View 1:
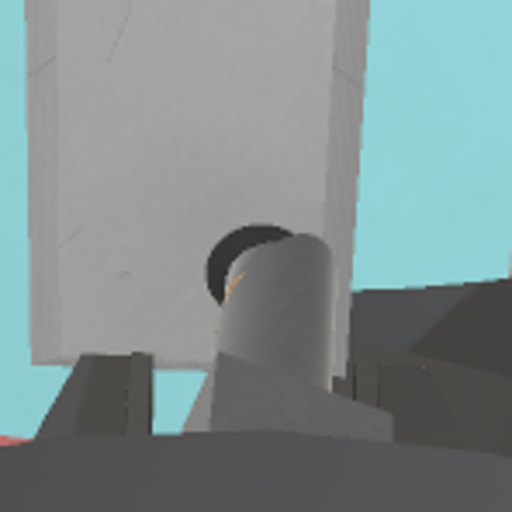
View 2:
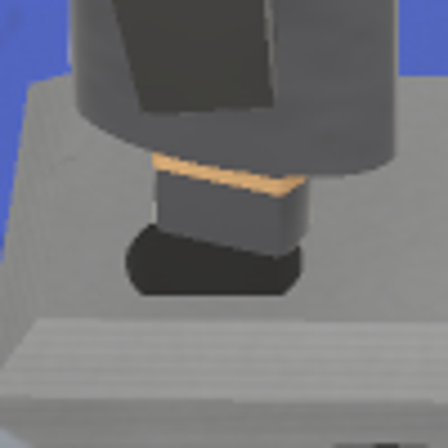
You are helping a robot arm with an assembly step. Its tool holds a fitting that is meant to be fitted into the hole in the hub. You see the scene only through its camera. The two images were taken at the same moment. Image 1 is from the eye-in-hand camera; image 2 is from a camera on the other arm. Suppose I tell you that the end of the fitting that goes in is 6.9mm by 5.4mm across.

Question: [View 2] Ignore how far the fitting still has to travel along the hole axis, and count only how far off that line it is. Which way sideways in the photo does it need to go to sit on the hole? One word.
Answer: left
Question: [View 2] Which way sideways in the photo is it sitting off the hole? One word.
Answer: right
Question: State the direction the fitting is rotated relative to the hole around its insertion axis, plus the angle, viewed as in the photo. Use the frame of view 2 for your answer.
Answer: clockwise, 20°
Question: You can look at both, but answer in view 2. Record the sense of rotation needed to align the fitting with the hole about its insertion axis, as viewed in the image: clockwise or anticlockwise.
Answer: anticlockwise
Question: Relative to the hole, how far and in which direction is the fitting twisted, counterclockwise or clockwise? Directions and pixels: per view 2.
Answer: It's twisted 20° clockwise.
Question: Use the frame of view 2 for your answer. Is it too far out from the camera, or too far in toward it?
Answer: Too far in toward the camera, 1.0 mm.
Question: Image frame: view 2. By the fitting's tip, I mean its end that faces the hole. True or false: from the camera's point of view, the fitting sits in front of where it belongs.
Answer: True
